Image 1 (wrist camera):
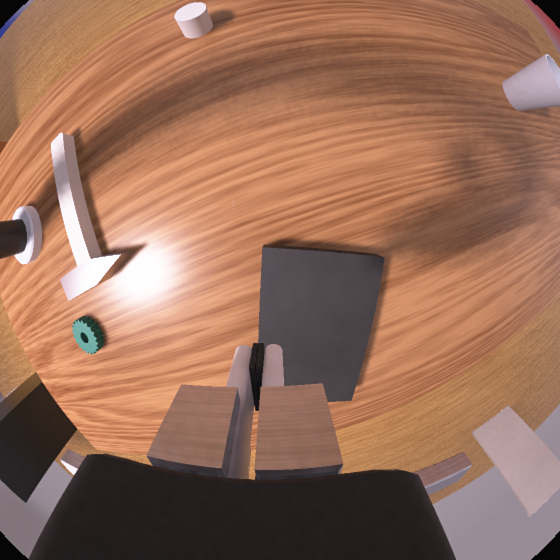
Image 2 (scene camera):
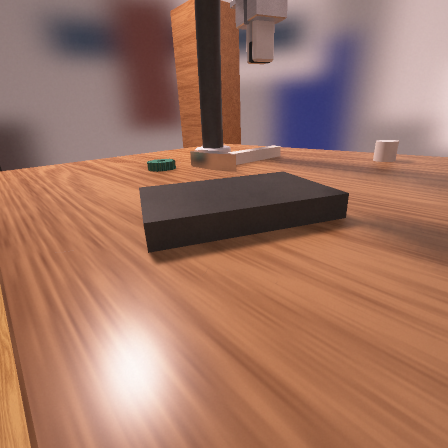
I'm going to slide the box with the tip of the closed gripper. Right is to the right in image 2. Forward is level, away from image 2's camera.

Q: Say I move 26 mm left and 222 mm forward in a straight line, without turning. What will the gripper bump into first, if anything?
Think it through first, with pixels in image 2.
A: Path of the gripper's tip: [260, 62] to [230, 86]
Height above the table: 142 mm to 142 mm
Nothing is in the way.
Answer: Nothing
